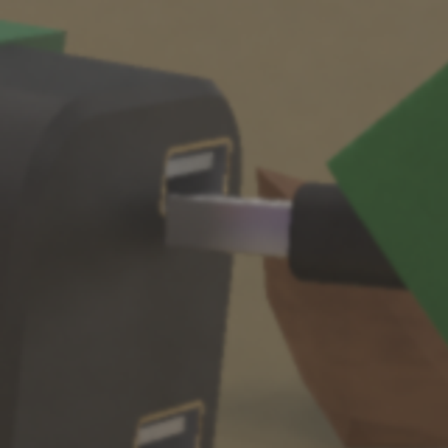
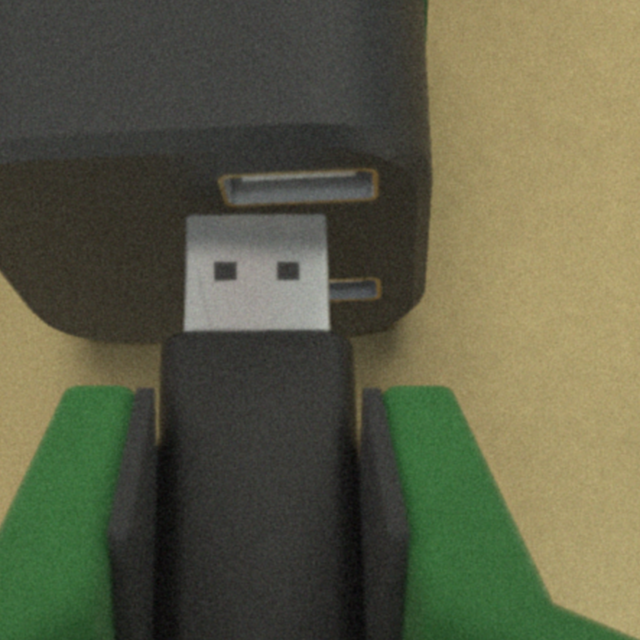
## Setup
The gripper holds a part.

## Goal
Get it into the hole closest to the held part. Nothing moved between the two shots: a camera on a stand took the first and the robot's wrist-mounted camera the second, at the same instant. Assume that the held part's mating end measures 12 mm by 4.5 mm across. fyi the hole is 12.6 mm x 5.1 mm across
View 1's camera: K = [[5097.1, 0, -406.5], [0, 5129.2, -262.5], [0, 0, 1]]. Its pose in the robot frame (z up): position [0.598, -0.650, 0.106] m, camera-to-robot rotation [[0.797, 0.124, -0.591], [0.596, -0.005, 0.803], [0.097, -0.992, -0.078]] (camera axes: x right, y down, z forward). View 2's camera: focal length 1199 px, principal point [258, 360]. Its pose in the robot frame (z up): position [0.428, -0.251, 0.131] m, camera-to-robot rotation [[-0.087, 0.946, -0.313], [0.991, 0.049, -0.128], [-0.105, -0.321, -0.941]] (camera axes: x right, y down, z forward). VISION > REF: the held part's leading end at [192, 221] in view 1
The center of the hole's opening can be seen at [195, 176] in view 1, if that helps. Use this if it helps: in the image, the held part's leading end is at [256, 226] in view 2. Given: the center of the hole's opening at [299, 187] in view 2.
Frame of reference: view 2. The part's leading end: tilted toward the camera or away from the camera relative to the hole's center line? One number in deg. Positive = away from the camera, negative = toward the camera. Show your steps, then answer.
Leading end at [256, 226]
30 mm back along its center line: [258, 560]
If it were straight, that would be at [256, 568]
The difference has a component of 6.2 px toward the camera
At about 2.07 px/mm, that's 6.2 / 2.07 = 3.0 mm
Its tail end leans asin(3.0 / 30) = 6° that way, so its leading end points away from the camera
Answer: 6
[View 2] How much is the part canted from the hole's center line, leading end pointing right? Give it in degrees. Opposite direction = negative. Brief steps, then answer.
Leading end at [256, 226]
30 mm back along its center line: [258, 560]
If it were straight, that would be at [256, 568]
The difference has a component of 3.3 px right
At about 12.75 px/mm, that's 3.3 / 12.75 = 0.3 mm
Its tail end leans asin(0.3 / 30) = 1° that way, so its leading end points left
Answer: -1
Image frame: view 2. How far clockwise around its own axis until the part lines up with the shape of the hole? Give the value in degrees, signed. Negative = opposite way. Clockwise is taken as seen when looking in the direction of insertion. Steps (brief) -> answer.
Across its leading end, its midline runs from [187, 227] to [324, 226]
Matched to the hole, that would run from [188, 230] to [324, 222]
So it's rolled about 6° clockwise
Answer: -6
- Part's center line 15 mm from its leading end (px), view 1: [355, 234]
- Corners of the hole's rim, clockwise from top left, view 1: [168, 153], [229, 141], [222, 198], [161, 212]
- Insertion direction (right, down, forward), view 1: [-0.85, -0.12, 0.52]
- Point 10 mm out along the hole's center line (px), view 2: [300, 296]
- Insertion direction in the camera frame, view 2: [0.00, -0.95, 0.32]
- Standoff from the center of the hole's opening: 1.9 mm
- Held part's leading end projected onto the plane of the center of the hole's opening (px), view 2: [256, 206]
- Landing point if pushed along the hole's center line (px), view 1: [172, 217]
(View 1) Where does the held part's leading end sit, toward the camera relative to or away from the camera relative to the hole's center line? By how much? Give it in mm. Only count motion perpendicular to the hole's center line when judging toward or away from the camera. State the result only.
Toward, 3.4 mm
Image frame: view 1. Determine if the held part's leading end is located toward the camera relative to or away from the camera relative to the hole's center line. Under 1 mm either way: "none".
Toward
